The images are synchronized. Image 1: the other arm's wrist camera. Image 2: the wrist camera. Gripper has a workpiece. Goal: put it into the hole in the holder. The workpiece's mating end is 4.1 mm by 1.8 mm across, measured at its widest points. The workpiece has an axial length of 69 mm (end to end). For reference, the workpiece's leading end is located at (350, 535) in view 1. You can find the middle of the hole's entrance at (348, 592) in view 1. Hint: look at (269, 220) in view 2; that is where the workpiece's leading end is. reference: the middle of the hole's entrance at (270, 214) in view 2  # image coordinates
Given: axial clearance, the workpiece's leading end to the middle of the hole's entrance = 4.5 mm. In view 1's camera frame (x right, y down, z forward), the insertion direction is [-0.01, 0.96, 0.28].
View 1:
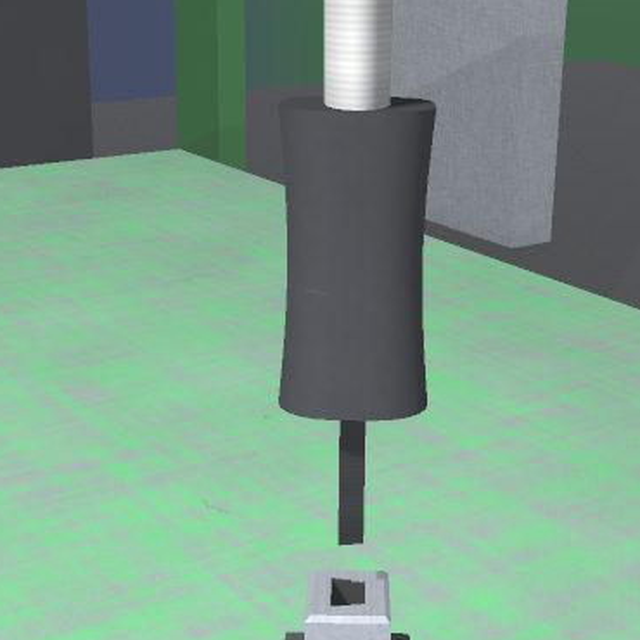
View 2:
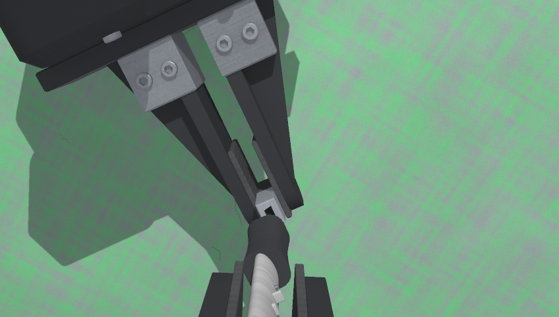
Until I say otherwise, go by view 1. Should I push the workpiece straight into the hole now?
Yes. It's lined up and straight, so push it straight in.
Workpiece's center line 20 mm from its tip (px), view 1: (354, 263)
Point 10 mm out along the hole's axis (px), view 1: (349, 463)
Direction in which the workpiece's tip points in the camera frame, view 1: [-0.01, 0.96, 0.28]
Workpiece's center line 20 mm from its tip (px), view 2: (267, 250)
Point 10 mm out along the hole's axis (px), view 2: (269, 227)
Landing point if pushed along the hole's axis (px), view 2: (269, 214)
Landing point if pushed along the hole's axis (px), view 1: (350, 592)
